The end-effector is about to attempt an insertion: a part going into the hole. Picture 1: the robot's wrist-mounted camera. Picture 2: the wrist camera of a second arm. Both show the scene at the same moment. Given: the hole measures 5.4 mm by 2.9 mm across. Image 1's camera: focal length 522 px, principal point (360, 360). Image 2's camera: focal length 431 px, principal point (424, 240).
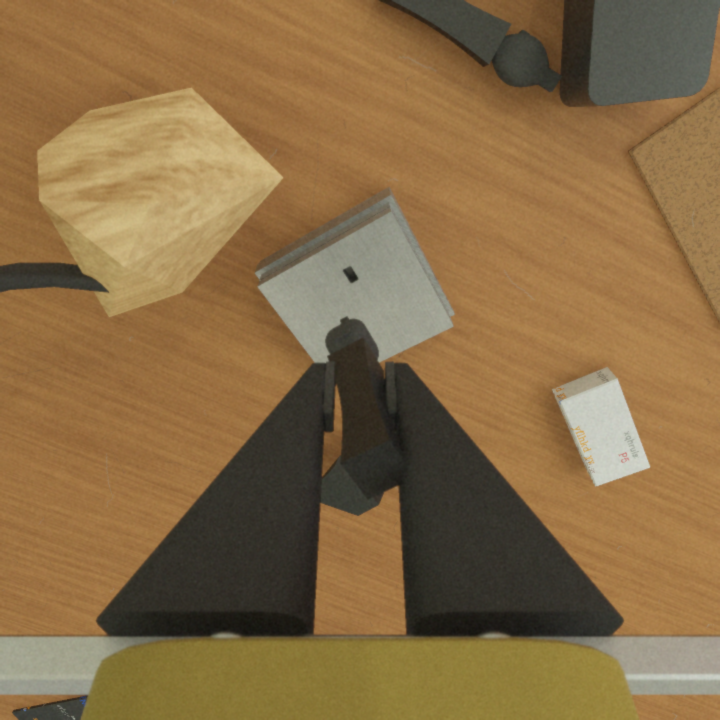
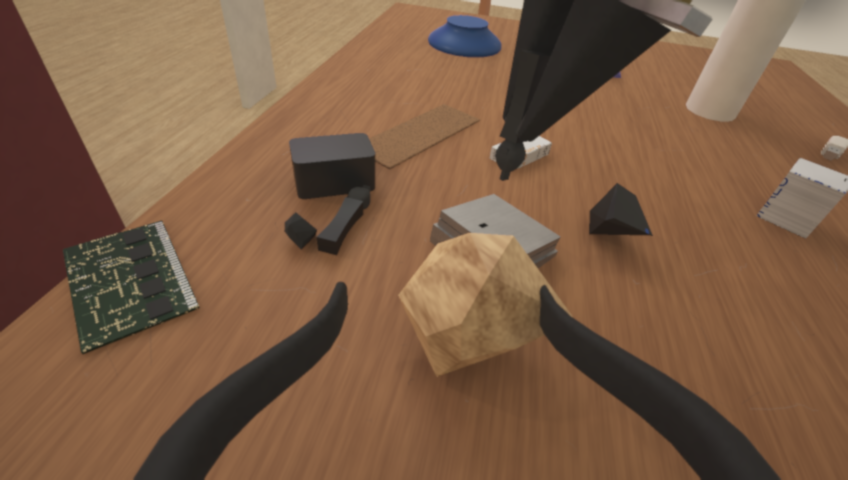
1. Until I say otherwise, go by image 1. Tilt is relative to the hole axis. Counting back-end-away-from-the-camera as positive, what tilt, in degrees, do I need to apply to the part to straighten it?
2 degrees
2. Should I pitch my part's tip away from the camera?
No.
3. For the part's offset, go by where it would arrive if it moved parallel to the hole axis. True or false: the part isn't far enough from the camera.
False
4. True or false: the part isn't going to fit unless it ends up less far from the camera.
True
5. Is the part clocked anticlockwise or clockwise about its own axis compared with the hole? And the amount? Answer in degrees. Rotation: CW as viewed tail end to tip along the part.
2° clockwise
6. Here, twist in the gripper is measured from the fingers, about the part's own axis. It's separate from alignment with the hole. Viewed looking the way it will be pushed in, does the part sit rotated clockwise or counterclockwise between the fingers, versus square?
counterclockwise
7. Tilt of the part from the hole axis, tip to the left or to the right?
Left
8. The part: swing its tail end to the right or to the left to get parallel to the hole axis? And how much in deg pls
5° left
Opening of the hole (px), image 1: (350, 274)
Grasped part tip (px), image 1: (347, 324)
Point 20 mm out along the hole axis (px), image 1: (352, 303)
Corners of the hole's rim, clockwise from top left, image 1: (342, 270), (350, 266), (358, 279), (351, 283)
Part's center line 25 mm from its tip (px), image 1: (357, 372)
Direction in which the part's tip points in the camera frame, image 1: [-0.12, -0.52, 0.85]
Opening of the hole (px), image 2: (483, 225)
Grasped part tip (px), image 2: (503, 179)
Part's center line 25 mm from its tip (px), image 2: (517, 130)
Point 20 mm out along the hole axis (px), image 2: (494, 193)
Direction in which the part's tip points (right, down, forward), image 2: [-0.15, 0.85, 0.50]
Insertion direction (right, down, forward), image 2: [-0.21, 0.80, 0.56]
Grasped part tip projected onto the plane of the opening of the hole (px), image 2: (487, 227)
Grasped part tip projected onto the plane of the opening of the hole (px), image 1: (346, 279)
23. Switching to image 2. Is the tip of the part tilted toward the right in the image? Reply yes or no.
yes
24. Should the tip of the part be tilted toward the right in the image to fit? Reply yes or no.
no
